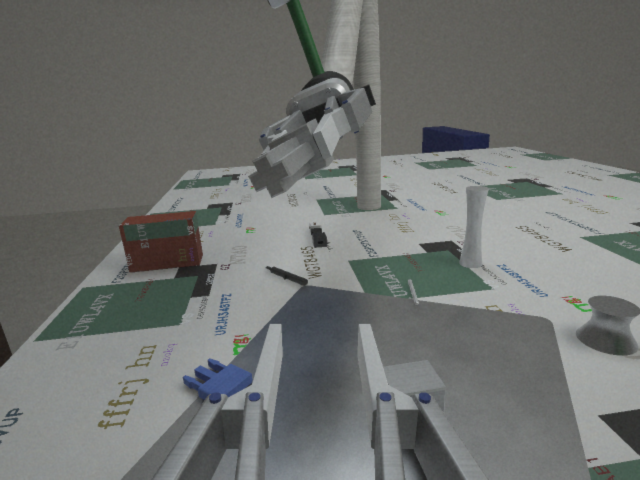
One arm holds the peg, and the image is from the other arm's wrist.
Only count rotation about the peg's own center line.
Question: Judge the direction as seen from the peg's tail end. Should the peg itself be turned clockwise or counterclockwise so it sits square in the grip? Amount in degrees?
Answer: counterclockwise, 5 degrees
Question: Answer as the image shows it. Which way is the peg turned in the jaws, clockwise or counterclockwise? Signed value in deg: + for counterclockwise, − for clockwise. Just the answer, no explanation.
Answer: 5
